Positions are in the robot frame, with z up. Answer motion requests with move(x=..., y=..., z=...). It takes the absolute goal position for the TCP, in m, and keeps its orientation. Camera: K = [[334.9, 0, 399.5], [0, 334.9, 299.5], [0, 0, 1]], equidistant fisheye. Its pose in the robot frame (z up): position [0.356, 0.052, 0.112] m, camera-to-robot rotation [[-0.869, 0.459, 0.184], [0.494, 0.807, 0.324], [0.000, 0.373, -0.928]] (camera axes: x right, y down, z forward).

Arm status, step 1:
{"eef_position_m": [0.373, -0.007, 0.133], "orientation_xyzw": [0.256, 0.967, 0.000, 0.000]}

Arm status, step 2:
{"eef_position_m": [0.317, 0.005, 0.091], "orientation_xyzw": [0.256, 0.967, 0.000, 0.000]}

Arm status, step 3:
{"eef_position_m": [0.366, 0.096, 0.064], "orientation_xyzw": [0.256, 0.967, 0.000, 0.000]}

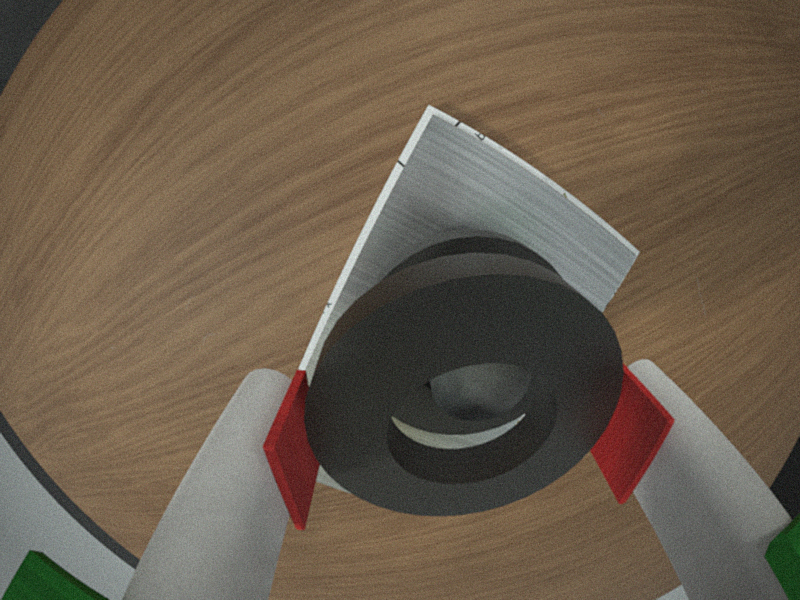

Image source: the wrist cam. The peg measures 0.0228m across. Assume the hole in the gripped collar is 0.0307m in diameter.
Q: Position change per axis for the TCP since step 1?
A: [-0.007, 0.103, -0.069]

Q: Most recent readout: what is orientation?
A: [0.256, 0.967, 0.000, 0.000]

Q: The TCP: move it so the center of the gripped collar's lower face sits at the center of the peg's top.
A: move(x=0.362, y=0.100, z=0.057)
